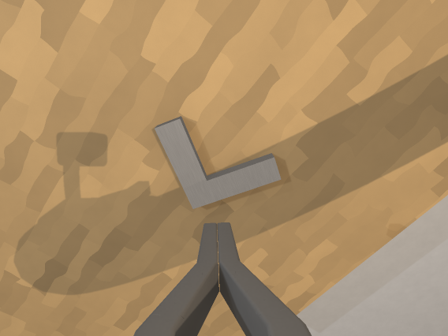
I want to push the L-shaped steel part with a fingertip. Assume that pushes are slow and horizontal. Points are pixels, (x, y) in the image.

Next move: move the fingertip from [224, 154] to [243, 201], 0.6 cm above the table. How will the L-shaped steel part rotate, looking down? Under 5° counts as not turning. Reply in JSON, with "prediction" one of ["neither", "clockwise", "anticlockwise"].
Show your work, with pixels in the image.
In the image, it goes mostly down.
The center of mass is at [211, 170].
The push's line passes right of the center of mass.
Pushing down, right of the center of mass, turns it clockwise.
Answer: {"prediction": "clockwise"}
